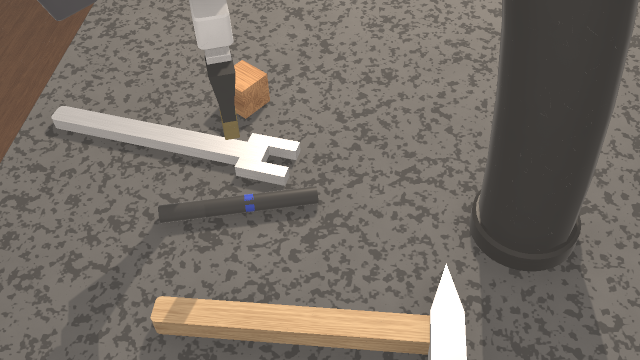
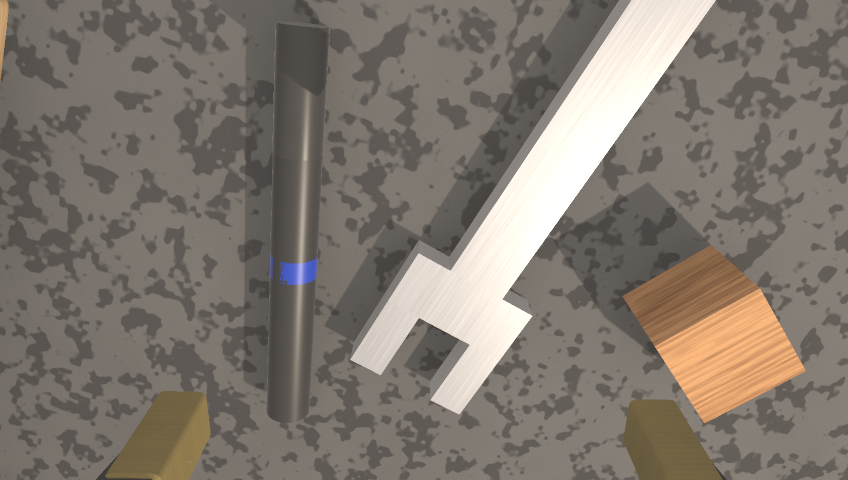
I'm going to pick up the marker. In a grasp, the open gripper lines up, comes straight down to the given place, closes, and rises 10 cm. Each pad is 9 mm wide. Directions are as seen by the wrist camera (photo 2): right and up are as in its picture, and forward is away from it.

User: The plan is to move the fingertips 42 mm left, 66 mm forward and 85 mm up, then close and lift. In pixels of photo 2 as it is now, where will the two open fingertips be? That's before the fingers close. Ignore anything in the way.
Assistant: (146, 86) and (426, 92)

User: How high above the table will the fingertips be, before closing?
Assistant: 6 mm

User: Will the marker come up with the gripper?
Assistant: Yes.

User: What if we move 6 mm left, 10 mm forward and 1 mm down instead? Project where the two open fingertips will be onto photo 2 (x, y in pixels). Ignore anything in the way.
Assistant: (195, 405) and (583, 412)
